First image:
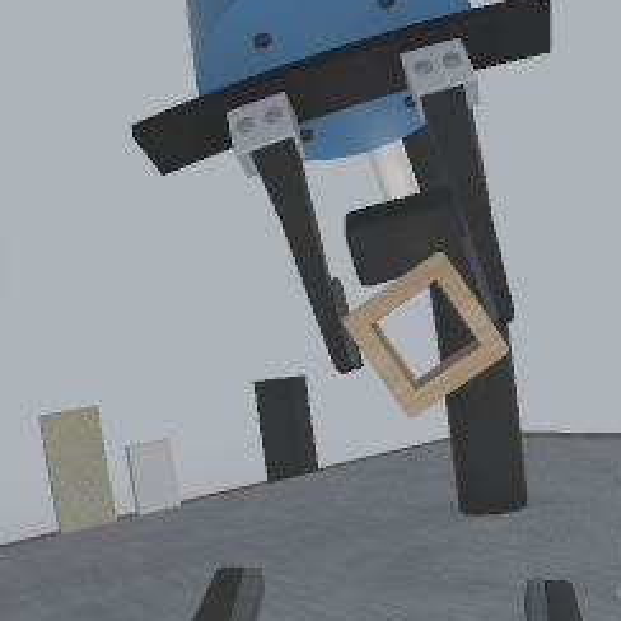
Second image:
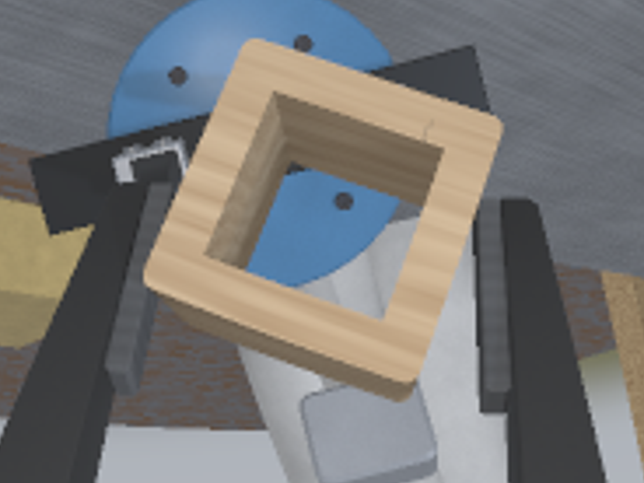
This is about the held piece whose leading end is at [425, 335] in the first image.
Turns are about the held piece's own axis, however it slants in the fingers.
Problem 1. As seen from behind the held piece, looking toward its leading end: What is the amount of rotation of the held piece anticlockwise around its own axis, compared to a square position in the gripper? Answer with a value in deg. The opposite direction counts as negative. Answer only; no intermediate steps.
-18

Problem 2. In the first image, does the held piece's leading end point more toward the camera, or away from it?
toward

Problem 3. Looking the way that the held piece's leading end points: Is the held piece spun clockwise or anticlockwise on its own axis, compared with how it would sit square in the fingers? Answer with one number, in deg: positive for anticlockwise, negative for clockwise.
-18

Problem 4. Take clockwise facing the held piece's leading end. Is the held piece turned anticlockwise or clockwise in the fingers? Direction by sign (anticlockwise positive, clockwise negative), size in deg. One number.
18

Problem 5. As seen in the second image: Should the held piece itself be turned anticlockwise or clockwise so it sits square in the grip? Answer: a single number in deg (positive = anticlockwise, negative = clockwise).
18
